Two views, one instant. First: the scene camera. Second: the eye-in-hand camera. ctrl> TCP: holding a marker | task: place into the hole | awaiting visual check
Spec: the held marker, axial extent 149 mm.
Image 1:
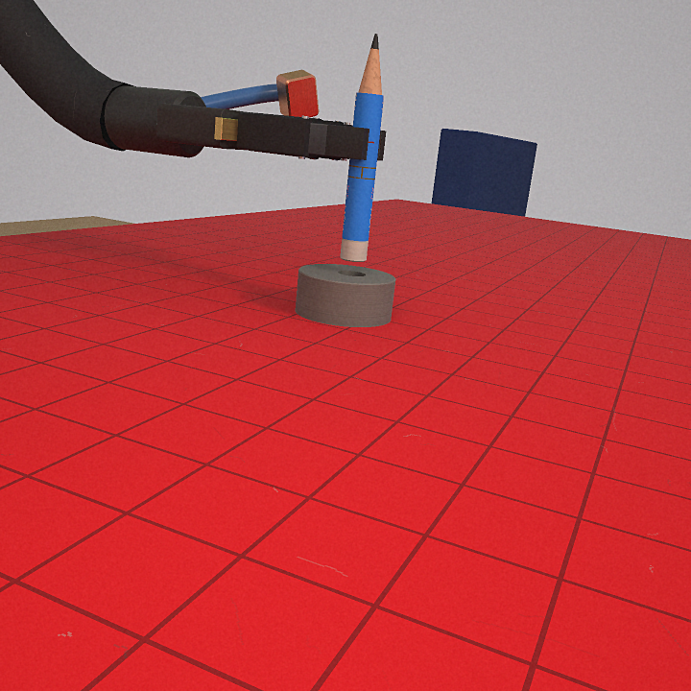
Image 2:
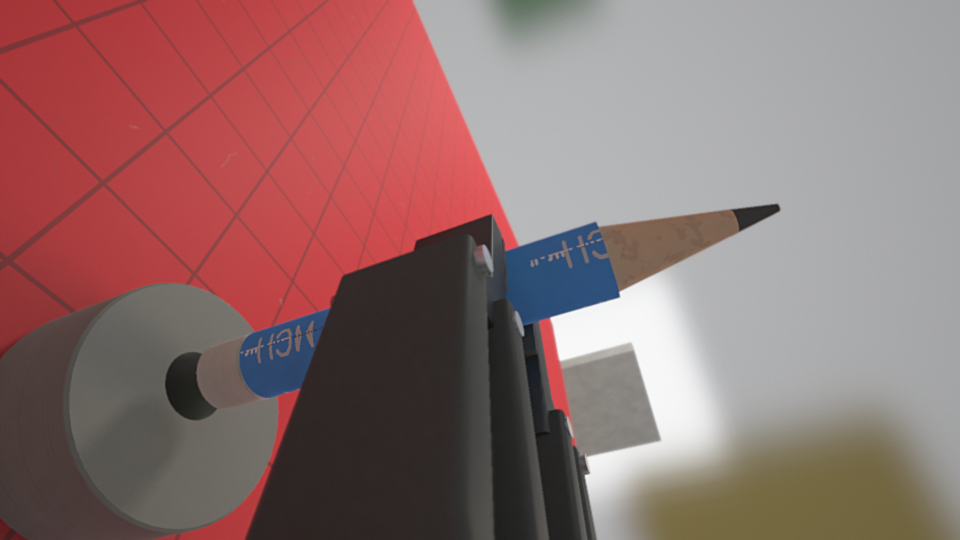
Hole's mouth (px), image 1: [351, 273]
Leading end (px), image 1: [353, 259]
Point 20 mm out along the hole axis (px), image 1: [354, 245]
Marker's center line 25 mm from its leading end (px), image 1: [356, 224]
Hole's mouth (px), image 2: [196, 385]
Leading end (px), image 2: [221, 377]
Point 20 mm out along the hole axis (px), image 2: [252, 367]
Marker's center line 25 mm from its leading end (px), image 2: [295, 354]
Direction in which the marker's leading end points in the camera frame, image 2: [-0.93, 0.30, 0.22]
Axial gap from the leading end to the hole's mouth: 9.8 mm
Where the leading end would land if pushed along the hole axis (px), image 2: [194, 385]
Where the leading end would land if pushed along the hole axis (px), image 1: [351, 273]
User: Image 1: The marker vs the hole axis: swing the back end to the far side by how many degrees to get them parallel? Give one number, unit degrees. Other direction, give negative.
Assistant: 0
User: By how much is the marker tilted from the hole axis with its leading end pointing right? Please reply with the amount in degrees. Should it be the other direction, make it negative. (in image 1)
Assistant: 0
